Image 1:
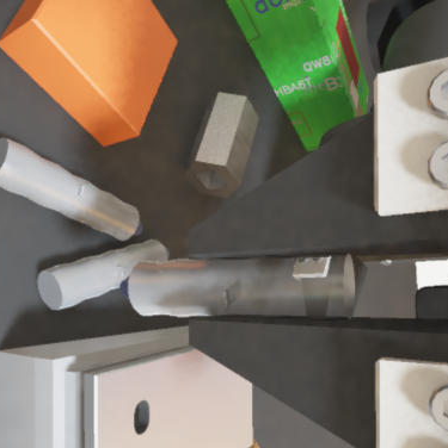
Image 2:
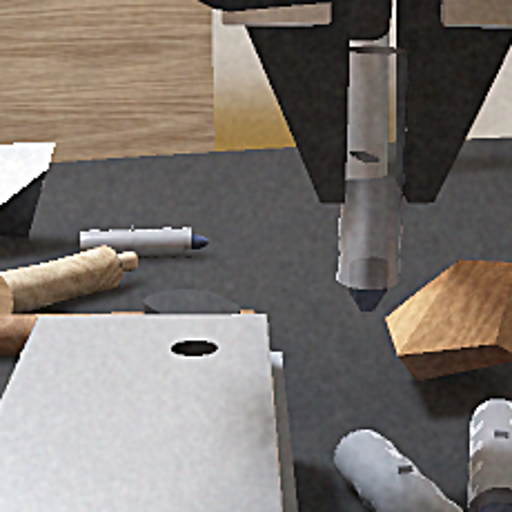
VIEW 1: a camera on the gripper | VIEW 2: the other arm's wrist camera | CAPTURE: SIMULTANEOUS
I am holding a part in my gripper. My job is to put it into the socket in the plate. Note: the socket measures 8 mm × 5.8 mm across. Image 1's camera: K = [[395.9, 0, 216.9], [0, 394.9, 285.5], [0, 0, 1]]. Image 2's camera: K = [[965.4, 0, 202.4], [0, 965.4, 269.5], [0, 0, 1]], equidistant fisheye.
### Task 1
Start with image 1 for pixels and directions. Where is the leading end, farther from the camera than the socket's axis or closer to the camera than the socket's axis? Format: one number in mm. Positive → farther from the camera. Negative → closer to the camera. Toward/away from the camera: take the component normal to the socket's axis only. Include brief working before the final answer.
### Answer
Image 1: leading end at [123, 288], socket at [142, 417]
Image 2: leading end at [367, 309], socket at [194, 348]
Let g be the gap along the axis, d the offset away from image 1's camera, and s the offset downward in image 1
s ≈ -28.8 mm
In image 1 it looks -10.4 mm out along the axis: 0.8 g + 0.59 d + 0.1 s = -10.4
In image 2 it looks 6.1 mm out along the axis: 0.9 g - 0.41 d + 0.11 s = 6.1
Solving: g = 2.8 mm, d = -16.5 mm
Answer: -16.5
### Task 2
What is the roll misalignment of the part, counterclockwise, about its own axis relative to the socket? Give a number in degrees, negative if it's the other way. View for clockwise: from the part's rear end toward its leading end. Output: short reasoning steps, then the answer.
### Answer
Across its leading end, its midline runs from [121, 281] to [125, 294]
Matched to the socket, that would run from [123, 281] to [123, 295]
So it's rolled about 20° counterclockwise
Answer: 20
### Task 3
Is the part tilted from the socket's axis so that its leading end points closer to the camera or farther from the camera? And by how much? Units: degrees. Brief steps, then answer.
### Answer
If it were straight, the part would be seen about 48° from end-on
It's seen about 48° from end-on
Its rear end leans 48 - 48 = 0°
Answer: 0°
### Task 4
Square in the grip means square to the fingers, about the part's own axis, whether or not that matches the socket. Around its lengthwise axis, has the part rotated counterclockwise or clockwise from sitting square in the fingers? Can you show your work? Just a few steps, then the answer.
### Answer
Across its leading end, its midline runs from [121, 281] to [125, 294]
Square in the fingers, that would run from [123, 281] to [123, 295]
So it's rolled about 20° counterclockwise
Answer: counterclockwise
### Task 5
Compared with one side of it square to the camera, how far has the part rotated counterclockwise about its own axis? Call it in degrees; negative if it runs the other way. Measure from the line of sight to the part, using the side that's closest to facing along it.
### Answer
20
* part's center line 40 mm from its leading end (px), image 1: [302, 286]
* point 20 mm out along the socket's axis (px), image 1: [213, 430]
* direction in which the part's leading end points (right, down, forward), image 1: [-0.88, 0.01, 0.47]
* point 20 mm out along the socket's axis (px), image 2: [191, 240]
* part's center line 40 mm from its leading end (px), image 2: [374, 95]
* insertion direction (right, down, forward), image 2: [0.02, 0.93, 0.36]
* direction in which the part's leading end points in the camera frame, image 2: [0.02, 0.93, 0.36]
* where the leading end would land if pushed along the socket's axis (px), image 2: [366, 323]
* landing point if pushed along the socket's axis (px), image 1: [113, 288]
